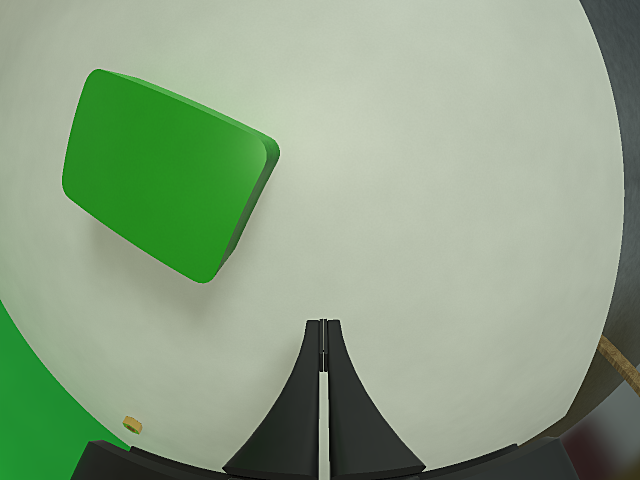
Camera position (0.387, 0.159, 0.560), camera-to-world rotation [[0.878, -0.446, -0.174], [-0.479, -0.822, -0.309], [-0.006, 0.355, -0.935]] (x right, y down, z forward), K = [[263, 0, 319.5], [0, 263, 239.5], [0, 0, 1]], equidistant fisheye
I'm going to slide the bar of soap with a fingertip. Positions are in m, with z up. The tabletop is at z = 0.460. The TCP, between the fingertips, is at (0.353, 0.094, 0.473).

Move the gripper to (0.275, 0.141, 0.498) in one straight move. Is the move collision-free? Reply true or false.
true

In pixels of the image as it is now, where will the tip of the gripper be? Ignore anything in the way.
(112, 337)

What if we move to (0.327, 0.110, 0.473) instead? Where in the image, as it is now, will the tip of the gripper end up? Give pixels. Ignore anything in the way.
(252, 322)
